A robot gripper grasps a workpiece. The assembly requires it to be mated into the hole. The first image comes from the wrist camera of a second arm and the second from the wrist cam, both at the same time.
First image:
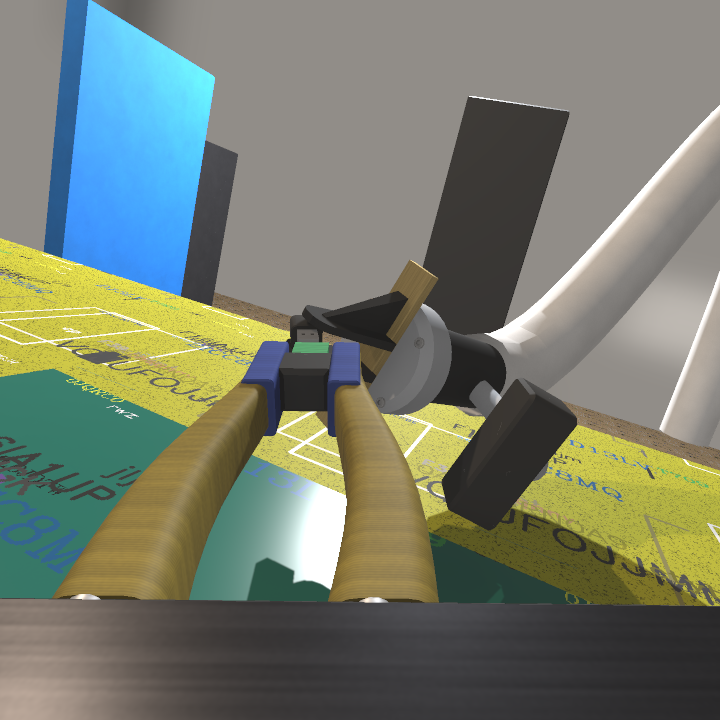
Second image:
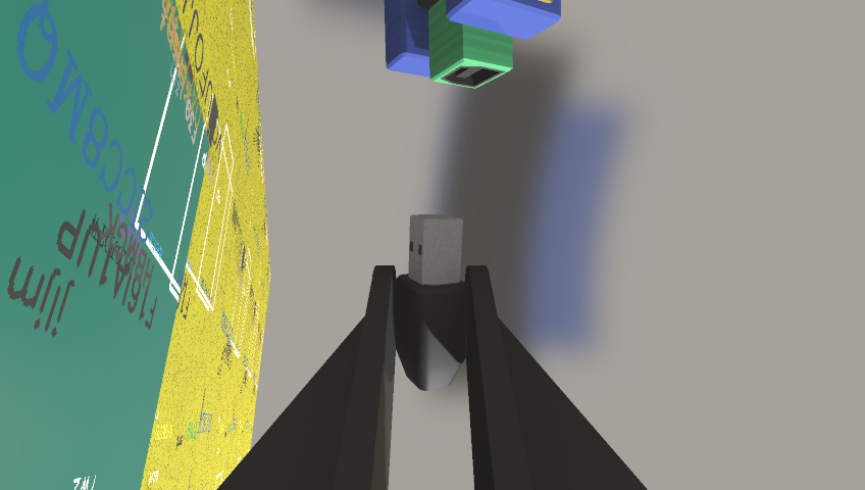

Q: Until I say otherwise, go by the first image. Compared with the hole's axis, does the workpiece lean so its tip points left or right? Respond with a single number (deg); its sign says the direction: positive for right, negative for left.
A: 8.6
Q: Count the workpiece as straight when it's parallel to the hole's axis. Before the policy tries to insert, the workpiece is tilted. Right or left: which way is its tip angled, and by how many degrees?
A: Right, 8.6 degrees
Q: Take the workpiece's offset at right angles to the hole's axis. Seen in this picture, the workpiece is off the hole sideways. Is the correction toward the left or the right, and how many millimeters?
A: Toward the right, 2.1 mm
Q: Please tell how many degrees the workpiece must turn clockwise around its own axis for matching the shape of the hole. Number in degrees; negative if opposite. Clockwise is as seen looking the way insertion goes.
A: 1.5
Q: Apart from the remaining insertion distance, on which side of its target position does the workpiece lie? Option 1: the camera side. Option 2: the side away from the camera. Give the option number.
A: 2
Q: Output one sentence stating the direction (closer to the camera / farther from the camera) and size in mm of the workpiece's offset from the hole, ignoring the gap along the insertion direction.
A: The workpiece is 6.7 mm farther from the camera.
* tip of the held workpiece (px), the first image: (308, 348)
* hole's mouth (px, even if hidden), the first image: (312, 356)
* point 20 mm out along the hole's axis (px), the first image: (317, 337)
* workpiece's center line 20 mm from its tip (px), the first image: (305, 331)
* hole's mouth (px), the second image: (470, 76)
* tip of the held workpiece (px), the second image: (434, 216)
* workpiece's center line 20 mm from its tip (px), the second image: (430, 320)
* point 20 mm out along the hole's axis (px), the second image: (472, 187)
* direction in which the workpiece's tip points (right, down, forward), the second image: [0.04, -0.98, -0.17]
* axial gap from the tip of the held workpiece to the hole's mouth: 0.0251 m
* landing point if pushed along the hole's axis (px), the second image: (431, 77)
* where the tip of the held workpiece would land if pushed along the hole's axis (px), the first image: (301, 373)
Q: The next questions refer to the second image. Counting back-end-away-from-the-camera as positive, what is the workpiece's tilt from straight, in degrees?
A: 7.8 degrees
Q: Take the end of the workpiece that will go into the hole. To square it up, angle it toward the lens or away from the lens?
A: Away from the lens
